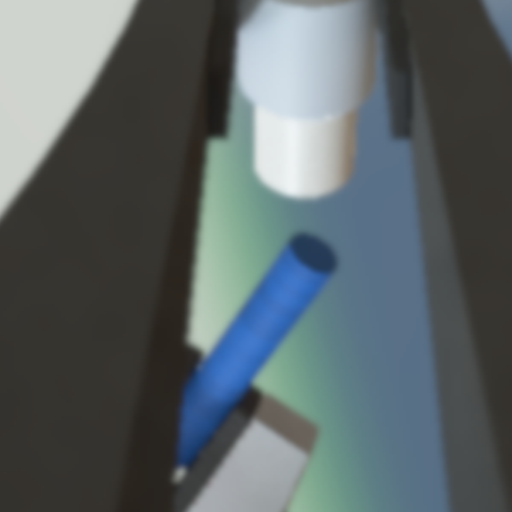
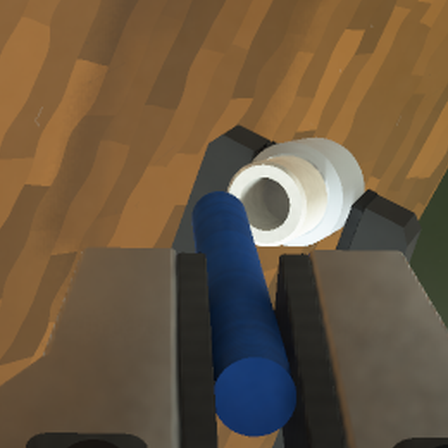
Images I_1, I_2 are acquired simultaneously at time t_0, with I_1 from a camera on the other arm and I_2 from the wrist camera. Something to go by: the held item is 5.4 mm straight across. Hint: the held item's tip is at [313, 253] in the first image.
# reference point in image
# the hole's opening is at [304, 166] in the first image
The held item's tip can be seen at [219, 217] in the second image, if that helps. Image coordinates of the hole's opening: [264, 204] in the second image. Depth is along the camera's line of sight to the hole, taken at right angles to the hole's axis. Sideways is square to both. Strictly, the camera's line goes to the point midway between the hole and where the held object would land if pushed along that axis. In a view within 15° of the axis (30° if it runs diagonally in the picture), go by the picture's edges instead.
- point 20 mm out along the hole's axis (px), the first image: [300, 314]

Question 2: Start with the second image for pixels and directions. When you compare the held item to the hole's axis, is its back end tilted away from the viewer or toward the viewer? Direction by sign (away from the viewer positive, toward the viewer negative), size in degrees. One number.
-18

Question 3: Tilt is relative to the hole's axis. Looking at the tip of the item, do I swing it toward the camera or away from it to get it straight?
Toward

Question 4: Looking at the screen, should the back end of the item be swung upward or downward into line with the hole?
upward

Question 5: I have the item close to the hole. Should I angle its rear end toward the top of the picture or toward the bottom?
Top
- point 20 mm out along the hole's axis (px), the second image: [197, 228]
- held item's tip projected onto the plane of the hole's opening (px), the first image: [316, 172]

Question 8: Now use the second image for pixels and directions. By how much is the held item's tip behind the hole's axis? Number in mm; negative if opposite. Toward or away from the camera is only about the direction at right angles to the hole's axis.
+1.4

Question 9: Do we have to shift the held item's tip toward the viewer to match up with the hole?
yes
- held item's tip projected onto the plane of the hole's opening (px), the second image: [252, 205]
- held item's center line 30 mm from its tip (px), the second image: [250, 374]
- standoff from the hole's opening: 10.5 mm
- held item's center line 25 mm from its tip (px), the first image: [201, 407]
